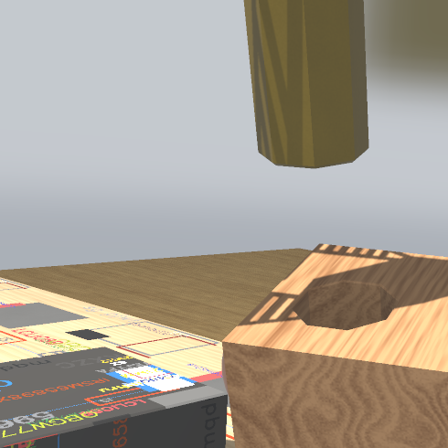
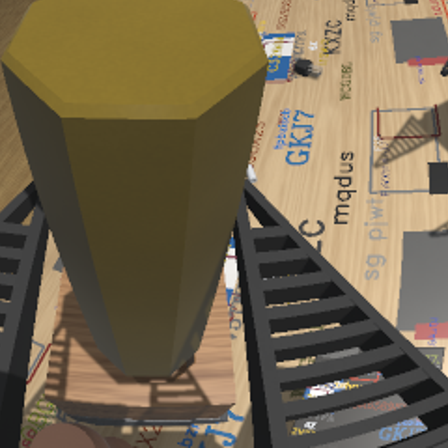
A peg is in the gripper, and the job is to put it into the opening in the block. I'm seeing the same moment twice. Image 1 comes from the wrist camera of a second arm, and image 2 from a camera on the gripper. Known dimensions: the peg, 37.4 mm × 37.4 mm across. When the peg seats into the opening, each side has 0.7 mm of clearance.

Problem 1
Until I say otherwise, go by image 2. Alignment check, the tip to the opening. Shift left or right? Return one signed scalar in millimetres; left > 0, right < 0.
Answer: -2.4

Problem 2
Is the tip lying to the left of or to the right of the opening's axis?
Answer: Left

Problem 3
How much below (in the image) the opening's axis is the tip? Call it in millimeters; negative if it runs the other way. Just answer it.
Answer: 10.1
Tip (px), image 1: [314, 153]
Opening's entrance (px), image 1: [345, 303]
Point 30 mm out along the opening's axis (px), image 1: [341, 233]
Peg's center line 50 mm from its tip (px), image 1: [305, 13]
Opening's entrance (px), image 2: [155, 348]
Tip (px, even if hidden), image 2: [148, 333]
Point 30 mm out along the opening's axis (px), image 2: [155, 332]
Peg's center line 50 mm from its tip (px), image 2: [145, 285]
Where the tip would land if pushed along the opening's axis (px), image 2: [150, 366]
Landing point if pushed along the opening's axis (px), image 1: [323, 297]
